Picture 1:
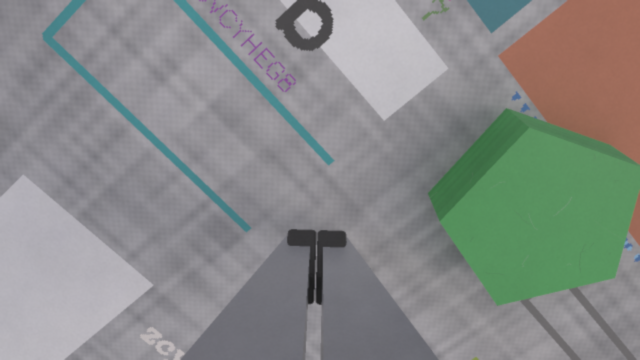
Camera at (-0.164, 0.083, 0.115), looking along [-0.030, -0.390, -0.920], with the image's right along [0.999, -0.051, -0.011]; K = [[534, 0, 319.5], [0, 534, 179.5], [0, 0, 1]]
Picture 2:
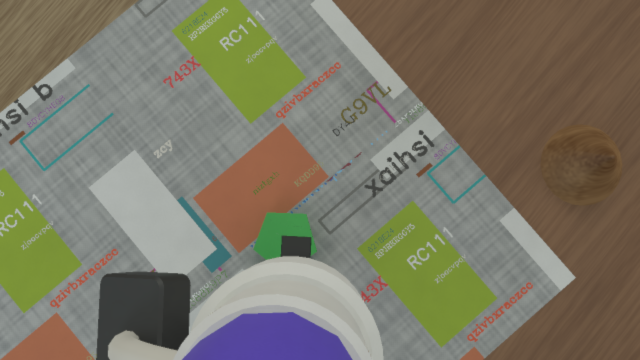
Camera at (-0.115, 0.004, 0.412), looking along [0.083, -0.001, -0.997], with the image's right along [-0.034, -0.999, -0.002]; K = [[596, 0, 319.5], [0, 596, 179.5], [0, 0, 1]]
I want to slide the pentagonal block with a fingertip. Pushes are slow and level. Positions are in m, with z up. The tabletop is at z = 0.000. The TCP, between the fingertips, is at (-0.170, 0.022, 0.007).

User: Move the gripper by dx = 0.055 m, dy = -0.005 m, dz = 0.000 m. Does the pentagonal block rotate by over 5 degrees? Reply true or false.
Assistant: true

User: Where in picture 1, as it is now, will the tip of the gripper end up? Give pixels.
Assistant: (552, 251)

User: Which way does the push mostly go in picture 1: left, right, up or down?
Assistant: right

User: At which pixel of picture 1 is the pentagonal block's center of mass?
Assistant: (532, 208)

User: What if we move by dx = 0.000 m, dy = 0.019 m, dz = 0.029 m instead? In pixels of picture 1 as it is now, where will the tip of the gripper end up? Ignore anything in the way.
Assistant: (307, 230)
